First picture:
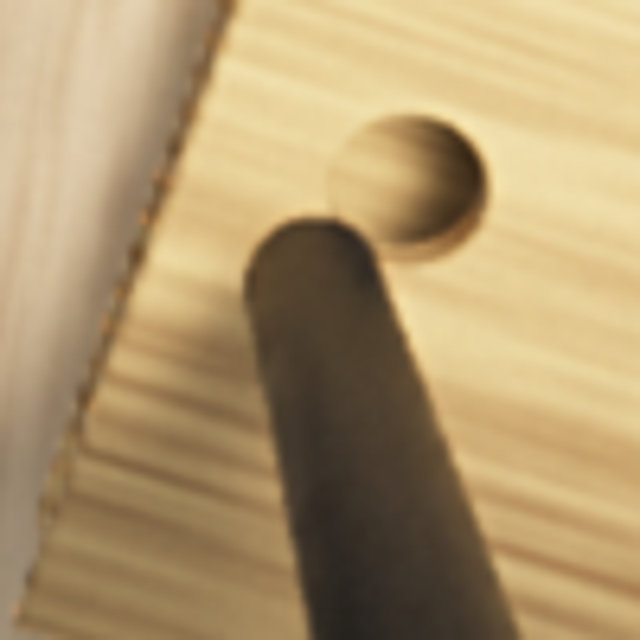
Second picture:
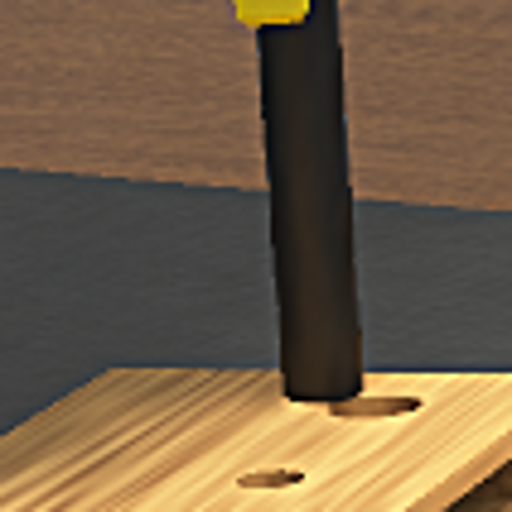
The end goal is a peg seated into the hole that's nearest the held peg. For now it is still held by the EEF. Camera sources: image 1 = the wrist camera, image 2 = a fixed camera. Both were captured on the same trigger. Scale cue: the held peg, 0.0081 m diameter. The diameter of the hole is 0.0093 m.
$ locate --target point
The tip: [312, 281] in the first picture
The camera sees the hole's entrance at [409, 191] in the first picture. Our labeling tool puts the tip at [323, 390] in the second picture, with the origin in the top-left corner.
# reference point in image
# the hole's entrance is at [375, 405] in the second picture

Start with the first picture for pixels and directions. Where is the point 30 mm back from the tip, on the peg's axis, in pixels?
[391, 559]
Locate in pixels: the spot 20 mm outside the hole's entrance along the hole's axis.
[442, 347]
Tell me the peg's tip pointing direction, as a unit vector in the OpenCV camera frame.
[-0.10, -0.17, 0.98]
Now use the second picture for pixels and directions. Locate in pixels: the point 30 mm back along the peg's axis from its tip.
[302, 94]
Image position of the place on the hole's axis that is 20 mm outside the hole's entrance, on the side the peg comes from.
[358, 204]
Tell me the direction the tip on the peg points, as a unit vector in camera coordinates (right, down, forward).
[0.07, 0.88, 0.47]
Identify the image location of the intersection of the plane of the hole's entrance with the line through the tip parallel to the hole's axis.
[324, 395]
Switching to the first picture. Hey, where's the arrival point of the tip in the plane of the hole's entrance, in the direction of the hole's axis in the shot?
[312, 277]
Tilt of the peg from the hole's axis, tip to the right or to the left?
Left
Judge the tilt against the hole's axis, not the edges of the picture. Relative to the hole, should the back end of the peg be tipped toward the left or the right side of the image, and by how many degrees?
Toward the left side, 5 degrees
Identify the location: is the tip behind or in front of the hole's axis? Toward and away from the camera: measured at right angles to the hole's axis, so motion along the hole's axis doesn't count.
Behind
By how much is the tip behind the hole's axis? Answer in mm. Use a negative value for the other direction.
4.4
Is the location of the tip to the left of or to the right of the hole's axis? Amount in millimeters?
Left, 6.2 mm
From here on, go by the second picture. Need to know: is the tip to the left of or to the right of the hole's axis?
Left
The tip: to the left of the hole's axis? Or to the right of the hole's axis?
Left
